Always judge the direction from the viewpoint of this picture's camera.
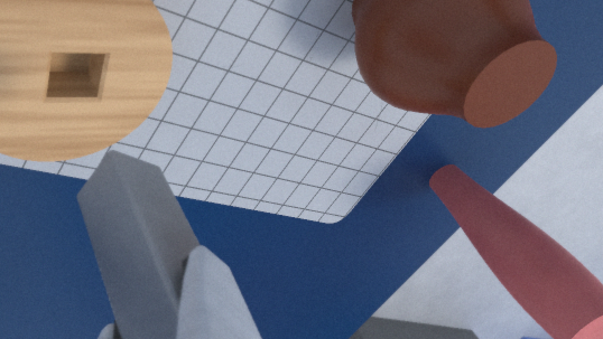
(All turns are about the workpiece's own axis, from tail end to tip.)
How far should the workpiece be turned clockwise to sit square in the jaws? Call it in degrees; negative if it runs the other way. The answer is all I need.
9
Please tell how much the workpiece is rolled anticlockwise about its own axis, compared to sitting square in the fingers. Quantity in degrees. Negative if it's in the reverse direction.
9
